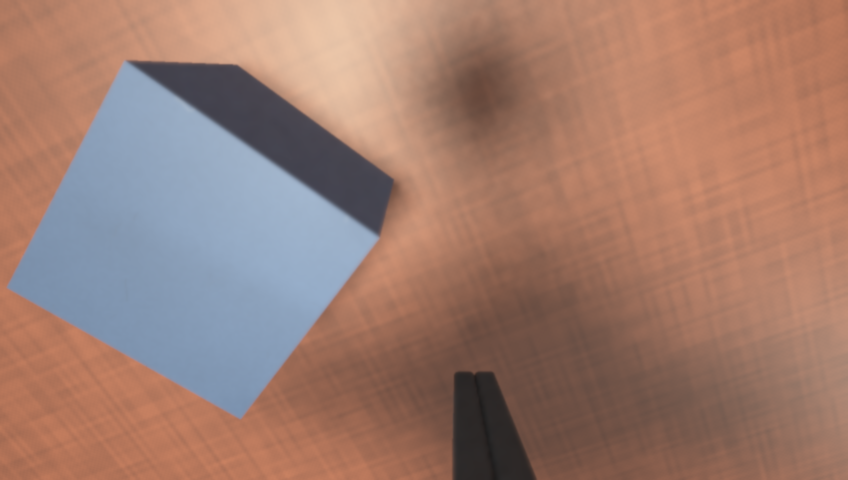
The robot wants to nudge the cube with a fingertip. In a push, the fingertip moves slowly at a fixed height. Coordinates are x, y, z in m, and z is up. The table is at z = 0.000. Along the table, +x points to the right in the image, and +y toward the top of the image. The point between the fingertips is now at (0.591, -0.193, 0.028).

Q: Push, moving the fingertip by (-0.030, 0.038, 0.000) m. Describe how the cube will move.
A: It slides, and turns counterclockwise by about 30° (seen from above).

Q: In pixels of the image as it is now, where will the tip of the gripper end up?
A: (304, 215)
